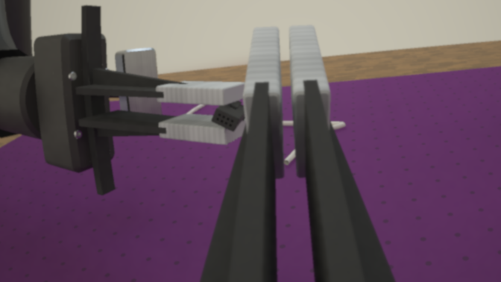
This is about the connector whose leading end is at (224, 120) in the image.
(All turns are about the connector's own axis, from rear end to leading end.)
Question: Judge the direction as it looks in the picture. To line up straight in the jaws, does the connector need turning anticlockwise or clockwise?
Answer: Anticlockwise
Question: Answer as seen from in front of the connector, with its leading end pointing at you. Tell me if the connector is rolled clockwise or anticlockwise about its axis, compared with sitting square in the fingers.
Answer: Clockwise
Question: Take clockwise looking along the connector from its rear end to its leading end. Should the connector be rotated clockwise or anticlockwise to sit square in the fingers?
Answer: Clockwise
